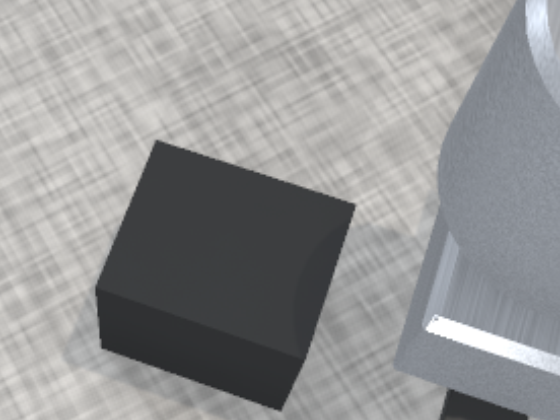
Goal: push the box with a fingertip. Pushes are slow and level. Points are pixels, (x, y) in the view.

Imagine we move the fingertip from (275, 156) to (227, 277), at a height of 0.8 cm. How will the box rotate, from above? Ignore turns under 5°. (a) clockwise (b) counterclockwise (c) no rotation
c
